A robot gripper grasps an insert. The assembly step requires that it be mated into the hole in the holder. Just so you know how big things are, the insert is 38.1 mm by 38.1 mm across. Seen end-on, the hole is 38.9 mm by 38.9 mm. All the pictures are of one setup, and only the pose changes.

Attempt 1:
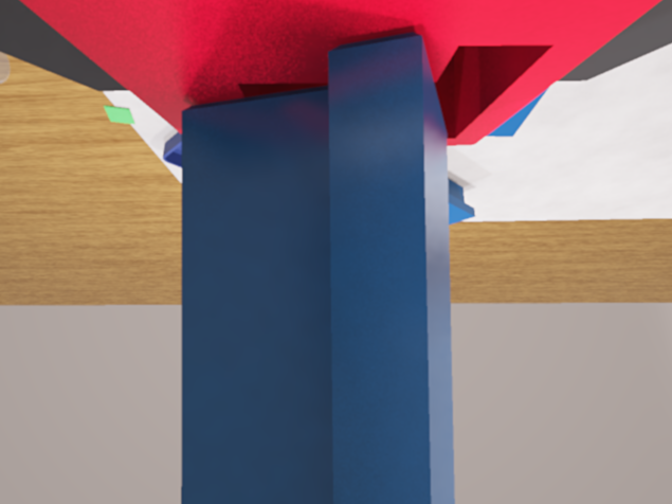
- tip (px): (316, 107)
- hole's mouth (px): (370, 105)
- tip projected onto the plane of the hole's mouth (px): (316, 105)
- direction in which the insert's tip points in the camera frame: [-0.01, -1.00, 0.04]

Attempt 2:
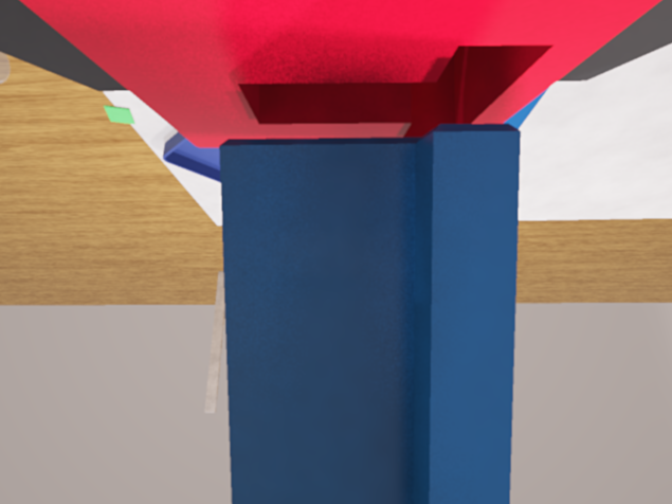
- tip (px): (350, 144)
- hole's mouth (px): (370, 105)
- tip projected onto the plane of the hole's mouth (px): (350, 106)
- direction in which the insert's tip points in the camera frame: [-0.01, -1.00, -0.09]

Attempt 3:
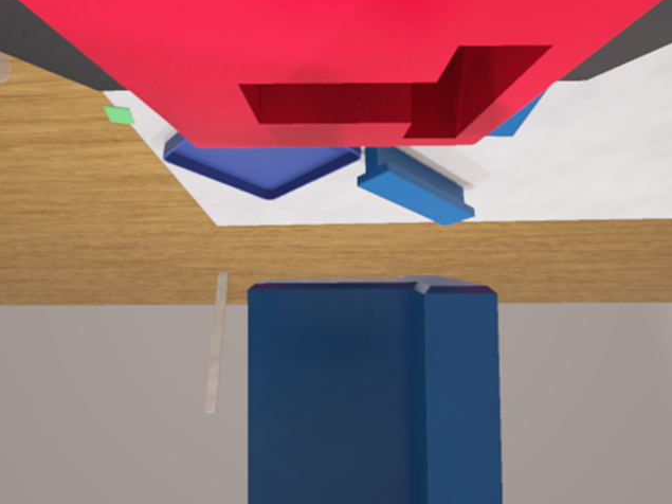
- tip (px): (358, 279)
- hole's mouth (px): (370, 105)
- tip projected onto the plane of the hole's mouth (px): (357, 129)
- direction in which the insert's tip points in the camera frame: [-0.01, -1.00, 0.04]

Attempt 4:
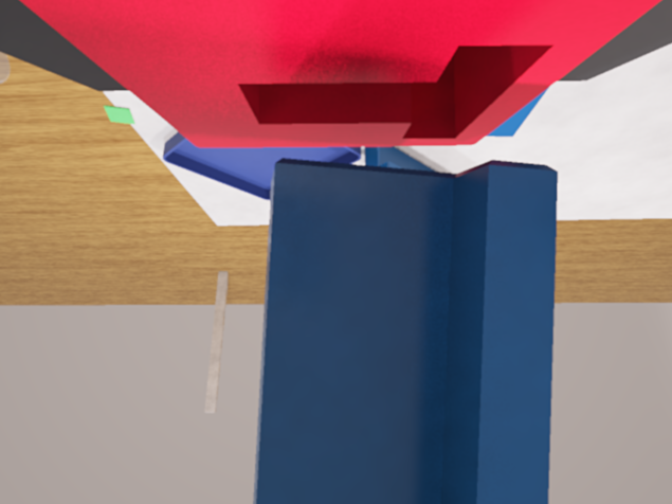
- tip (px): (383, 176)
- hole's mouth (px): (370, 105)
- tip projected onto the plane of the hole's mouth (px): (383, 117)
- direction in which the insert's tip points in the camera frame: [0.05, -1.00, 0.04]

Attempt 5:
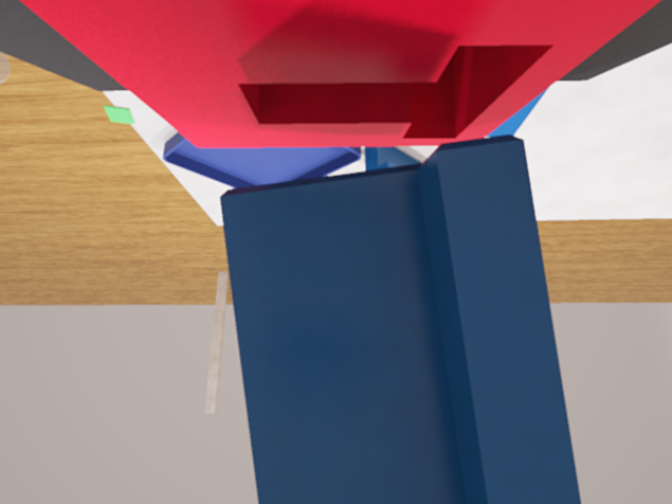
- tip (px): (351, 181)
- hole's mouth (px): (370, 105)
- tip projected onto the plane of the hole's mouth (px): (350, 105)
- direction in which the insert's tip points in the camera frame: [-0.14, -0.99, 0.04]

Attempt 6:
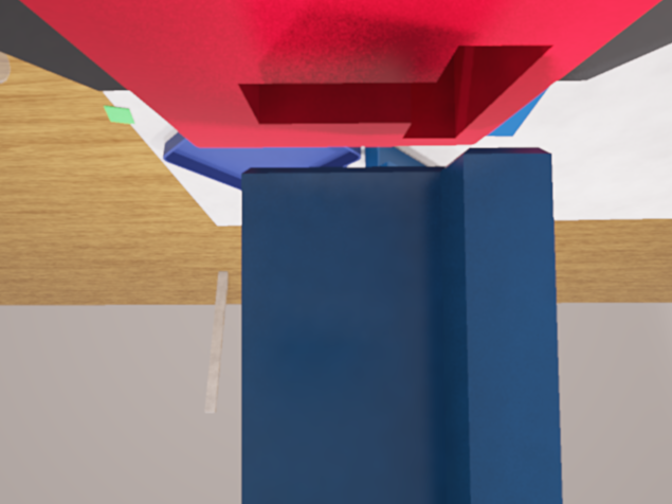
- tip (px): (371, 176)
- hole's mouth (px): (370, 105)
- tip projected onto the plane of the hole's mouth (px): (370, 105)
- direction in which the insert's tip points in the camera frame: [-0.01, -1.00, 0.04]

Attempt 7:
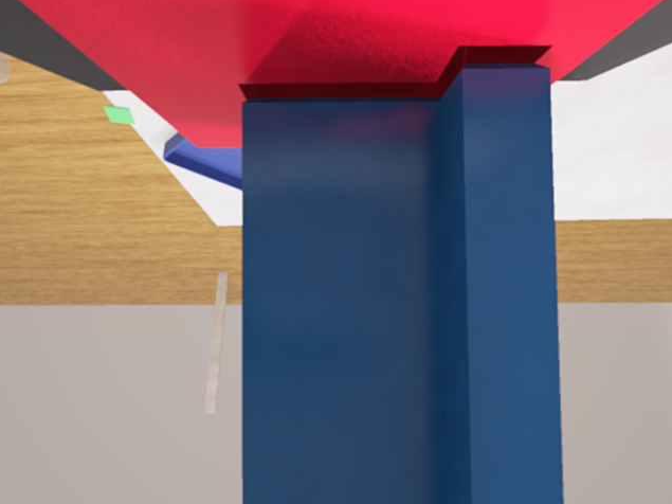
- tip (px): (371, 115)
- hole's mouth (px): (370, 105)
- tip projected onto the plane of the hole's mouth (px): (371, 105)
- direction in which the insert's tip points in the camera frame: [-0.01, -1.00, 0.04]

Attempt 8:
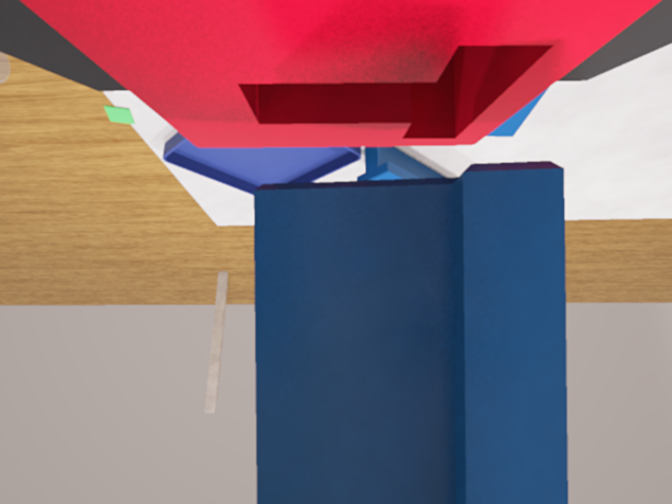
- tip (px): (388, 186)
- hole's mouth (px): (370, 105)
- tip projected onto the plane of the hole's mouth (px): (387, 102)
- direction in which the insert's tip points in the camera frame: [-0.01, -1.00, 0.00]
